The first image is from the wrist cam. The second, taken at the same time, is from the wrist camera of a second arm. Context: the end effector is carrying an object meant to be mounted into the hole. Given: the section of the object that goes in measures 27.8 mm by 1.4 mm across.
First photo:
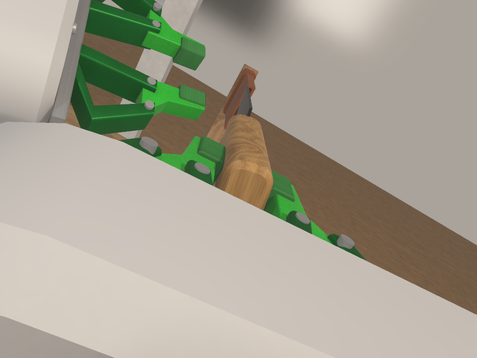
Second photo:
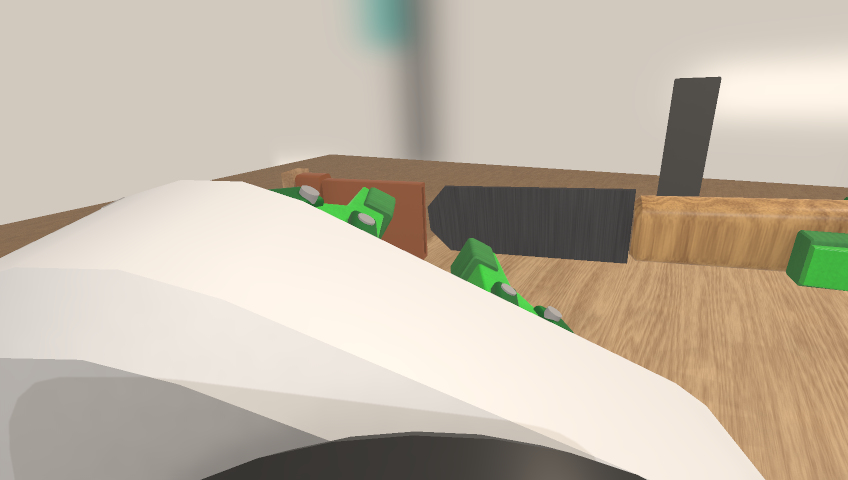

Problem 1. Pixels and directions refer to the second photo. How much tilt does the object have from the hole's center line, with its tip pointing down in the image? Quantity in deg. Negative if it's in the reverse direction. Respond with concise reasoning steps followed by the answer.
Tip at (429, 218)
50 mm back along its center line: (560, 224)
If it were straight, that would be at (560, 227)
The difference has a component of 3.1 px up in the image
At about 2.8 px/mm, that's 3.1 / 2.8 = 1.1 mm
Its tail end leans asin(1.1 / 50) = 1° that way, so its tip points down in the image
Answer: 1

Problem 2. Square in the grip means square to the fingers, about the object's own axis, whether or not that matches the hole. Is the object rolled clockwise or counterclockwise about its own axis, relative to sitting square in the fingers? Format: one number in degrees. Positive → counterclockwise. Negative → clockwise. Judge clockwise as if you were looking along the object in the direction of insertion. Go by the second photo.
10

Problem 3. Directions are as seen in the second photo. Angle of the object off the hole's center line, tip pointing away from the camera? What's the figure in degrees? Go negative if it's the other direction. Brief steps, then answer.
If it were straight, the object would be seen about 70° from end-on
It's seen about 69° from end-on
Its tail end leans 70 - 69 = 1° towards the camera, so its tip points away from the camera
Answer: 1

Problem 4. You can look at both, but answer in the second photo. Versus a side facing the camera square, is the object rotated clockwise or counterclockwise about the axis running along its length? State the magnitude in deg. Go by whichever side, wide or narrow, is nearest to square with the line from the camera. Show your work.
Across its tip, its midline runs from (427, 206) to (430, 229)
Square to the camera, that would run from (429, 205) to (428, 230)
So it's rolled about 28° counterclockwise
Answer: 28 deg counterclockwise

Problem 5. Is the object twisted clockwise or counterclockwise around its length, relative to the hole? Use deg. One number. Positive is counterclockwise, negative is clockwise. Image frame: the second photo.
10

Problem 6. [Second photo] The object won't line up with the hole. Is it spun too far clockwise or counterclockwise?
It's spun 10° too far counterclockwise.
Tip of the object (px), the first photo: (239, 106)
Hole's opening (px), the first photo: (239, 108)
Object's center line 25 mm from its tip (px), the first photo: (239, 114)
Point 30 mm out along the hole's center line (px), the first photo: (239, 121)
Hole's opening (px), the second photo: (423, 221)
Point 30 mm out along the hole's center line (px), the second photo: (497, 227)
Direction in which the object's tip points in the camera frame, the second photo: [-0.93, -0.06, 0.36]
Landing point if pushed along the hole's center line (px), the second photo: (422, 217)
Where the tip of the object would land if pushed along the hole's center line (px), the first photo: (239, 105)
